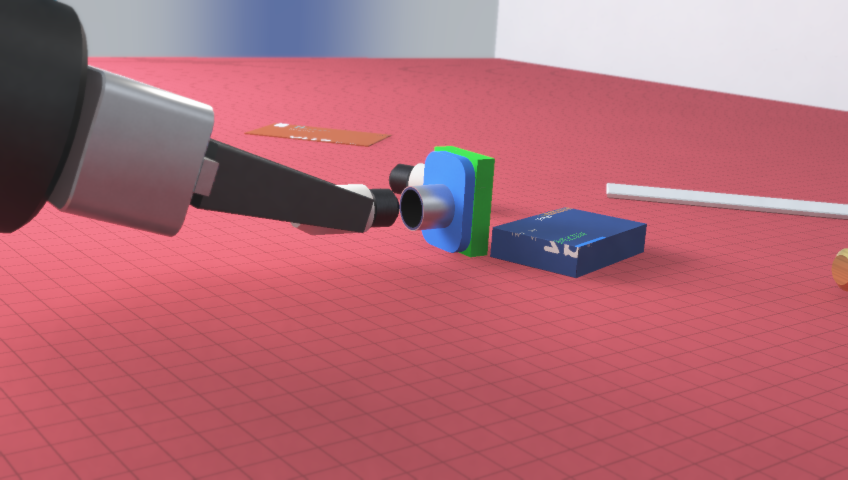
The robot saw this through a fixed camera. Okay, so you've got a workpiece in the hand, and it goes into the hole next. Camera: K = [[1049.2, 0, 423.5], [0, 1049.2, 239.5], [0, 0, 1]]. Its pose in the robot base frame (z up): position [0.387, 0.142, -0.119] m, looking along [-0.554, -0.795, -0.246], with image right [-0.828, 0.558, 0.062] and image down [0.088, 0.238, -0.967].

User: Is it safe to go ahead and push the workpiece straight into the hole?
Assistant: Not yet. Swing the workpiece's tail end 2.2° down in the image, pivoting on its tip. Shift the workpiece 1.1 mm down in the image and 0.6 mm farther from the camera. Then push it straight in.

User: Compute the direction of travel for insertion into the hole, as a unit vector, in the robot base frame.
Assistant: [-1.00, 0.00, 0.00]

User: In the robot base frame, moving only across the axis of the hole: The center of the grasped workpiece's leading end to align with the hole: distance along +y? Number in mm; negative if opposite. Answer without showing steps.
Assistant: -0.3

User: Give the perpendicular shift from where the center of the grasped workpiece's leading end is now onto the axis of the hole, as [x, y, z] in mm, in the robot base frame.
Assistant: [0.0, -0.3, -1.2]

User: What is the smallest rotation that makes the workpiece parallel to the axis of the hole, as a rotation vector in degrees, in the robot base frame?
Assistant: [0, 2, 0]

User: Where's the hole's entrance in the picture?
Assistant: x=411, y=208

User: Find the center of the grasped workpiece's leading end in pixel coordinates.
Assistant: x=392, y=207

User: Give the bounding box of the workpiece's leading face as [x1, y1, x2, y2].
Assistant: [385, 194, 399, 220]

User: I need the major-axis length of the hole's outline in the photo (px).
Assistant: 38 px

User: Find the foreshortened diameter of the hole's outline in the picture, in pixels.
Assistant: 21 px

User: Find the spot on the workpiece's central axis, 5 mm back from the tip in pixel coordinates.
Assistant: x=381, y=207

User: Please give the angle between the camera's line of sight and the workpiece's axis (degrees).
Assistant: 57.8°

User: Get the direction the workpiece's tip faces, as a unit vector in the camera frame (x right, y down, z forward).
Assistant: [0.83, -0.05, 0.56]

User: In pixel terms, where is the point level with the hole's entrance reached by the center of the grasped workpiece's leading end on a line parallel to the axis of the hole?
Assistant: x=412, y=205
